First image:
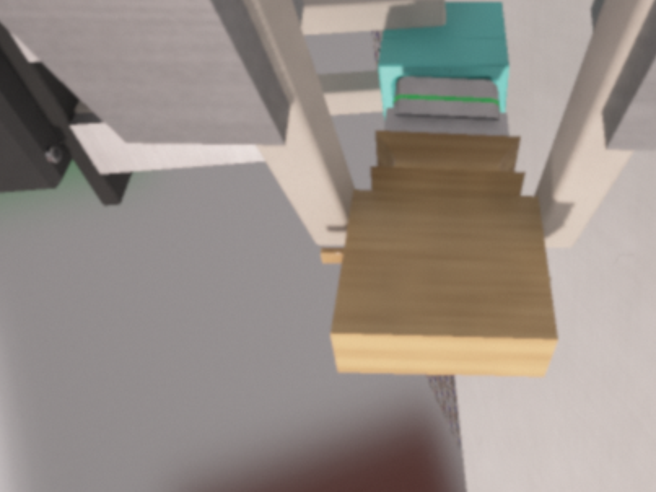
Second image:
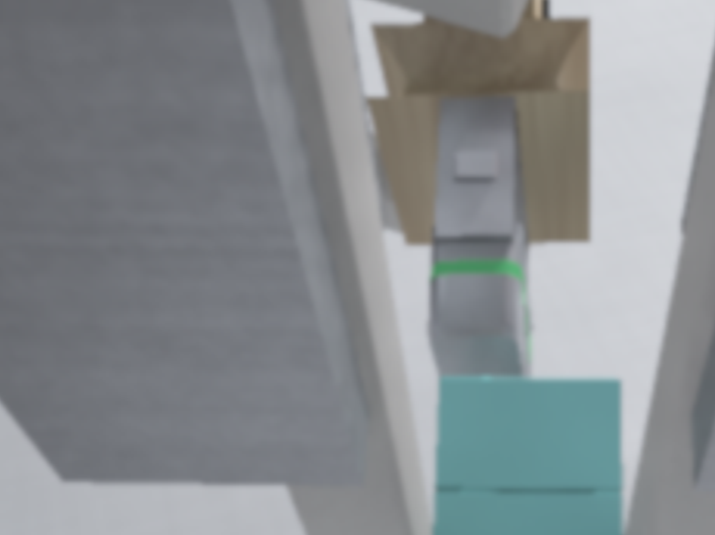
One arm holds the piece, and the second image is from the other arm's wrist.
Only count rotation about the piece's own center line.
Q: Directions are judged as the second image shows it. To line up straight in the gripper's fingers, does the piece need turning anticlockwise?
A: no
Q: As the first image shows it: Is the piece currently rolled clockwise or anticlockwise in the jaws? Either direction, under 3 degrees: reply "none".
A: none
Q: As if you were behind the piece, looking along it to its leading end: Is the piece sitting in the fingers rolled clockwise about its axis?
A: yes
